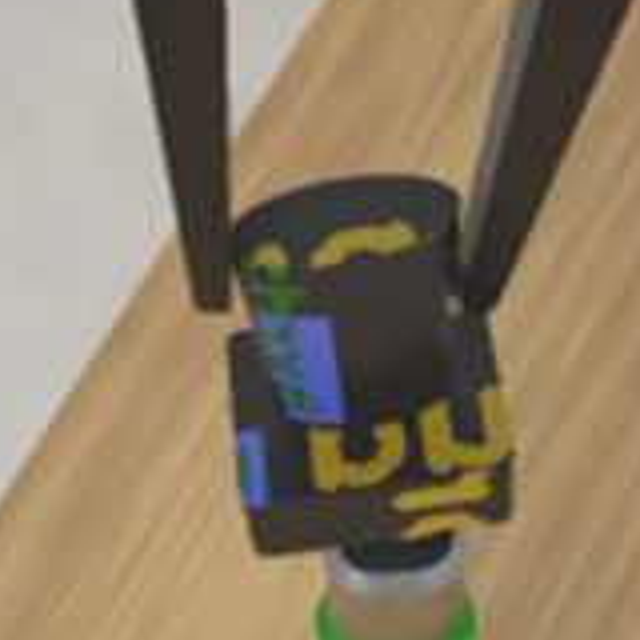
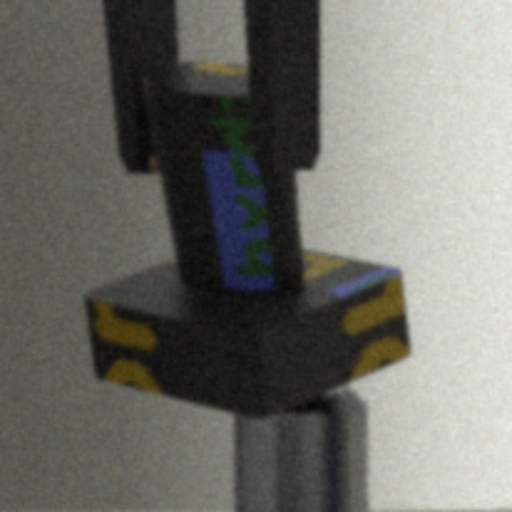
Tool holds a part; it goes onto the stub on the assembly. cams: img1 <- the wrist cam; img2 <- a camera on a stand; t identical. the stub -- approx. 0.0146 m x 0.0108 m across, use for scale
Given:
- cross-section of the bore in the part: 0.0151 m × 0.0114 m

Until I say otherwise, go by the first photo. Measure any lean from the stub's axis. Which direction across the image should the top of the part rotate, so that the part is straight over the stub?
Right
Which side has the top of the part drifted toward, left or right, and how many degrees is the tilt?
Left, 3.8°
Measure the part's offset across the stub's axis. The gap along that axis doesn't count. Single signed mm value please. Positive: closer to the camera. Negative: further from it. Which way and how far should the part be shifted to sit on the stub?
7.3
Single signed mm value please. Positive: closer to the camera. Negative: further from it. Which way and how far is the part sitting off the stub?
-7.3
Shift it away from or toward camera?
Toward
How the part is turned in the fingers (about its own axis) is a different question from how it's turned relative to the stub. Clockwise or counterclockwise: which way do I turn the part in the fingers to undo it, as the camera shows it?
clockwise
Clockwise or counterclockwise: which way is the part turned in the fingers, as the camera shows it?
counterclockwise
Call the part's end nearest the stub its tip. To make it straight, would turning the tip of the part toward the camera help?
No
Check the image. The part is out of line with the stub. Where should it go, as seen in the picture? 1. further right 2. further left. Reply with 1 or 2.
1
